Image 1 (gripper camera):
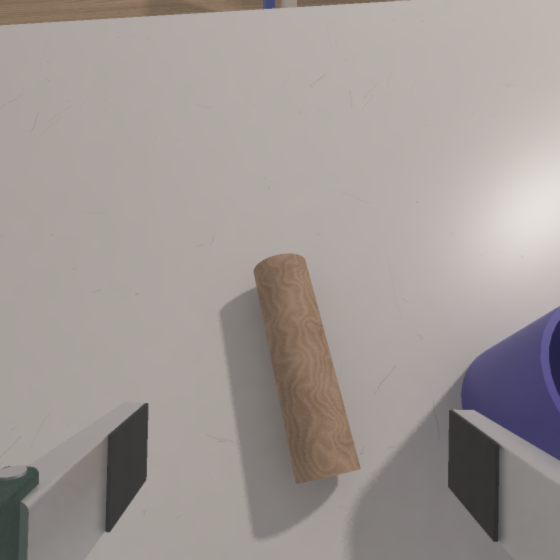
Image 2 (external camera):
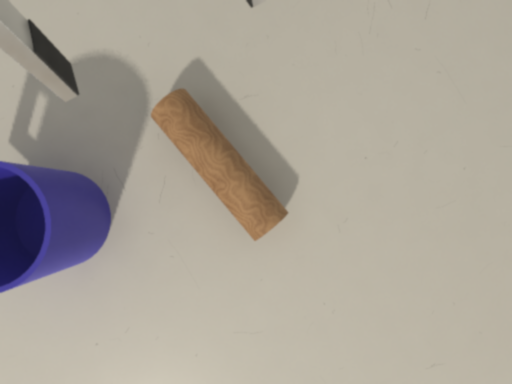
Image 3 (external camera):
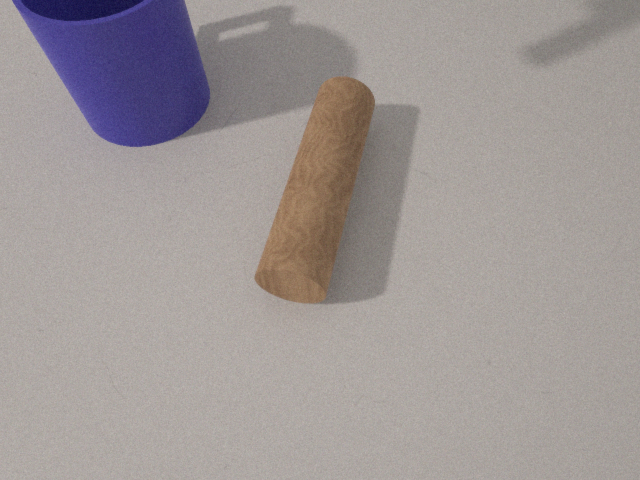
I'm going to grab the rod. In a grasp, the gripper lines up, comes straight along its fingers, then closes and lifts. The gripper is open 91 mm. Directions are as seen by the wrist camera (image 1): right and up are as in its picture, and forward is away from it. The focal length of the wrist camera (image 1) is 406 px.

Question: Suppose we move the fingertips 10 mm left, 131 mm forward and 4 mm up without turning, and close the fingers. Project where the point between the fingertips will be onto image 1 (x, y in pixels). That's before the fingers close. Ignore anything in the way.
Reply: [272, 352]

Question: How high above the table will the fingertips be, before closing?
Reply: 11 mm

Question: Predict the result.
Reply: It's held firmly, and lifts cleanly.
